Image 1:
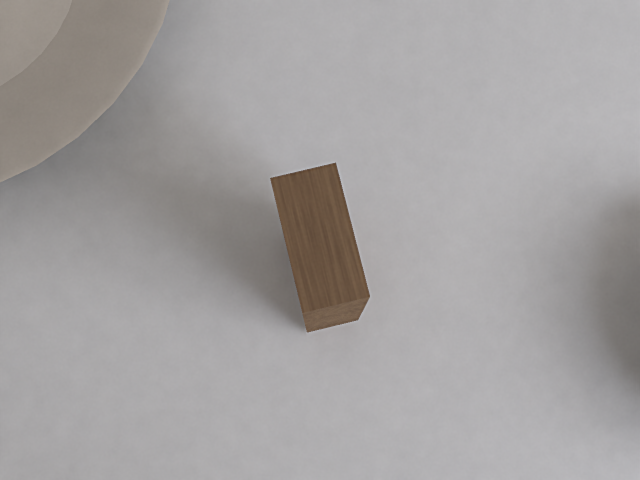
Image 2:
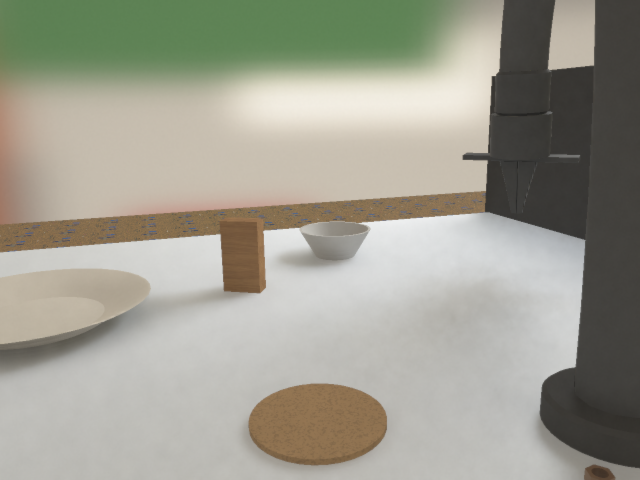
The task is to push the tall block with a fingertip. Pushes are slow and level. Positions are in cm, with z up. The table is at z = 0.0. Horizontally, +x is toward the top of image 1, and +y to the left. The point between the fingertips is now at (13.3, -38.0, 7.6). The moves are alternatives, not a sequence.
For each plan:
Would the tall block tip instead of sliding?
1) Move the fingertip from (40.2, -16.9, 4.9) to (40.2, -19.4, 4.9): Yes.
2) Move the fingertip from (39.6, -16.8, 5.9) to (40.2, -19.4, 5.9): Yes.
